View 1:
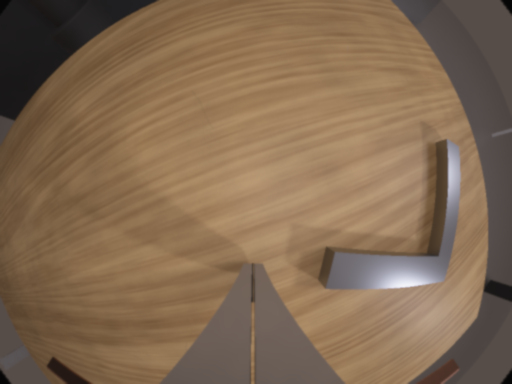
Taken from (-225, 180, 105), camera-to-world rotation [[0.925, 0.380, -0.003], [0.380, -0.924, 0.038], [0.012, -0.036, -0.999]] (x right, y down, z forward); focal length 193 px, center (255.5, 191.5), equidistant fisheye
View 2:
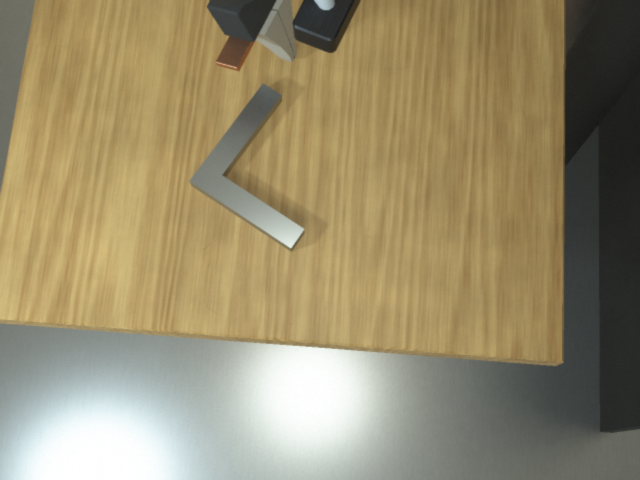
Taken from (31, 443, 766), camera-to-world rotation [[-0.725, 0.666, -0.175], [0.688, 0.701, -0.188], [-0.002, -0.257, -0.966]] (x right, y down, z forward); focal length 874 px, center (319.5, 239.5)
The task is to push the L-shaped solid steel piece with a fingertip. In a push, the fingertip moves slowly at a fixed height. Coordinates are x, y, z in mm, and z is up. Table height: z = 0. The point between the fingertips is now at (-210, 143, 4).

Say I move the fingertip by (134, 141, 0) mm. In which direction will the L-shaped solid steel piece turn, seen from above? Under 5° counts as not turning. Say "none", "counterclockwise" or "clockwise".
clockwise
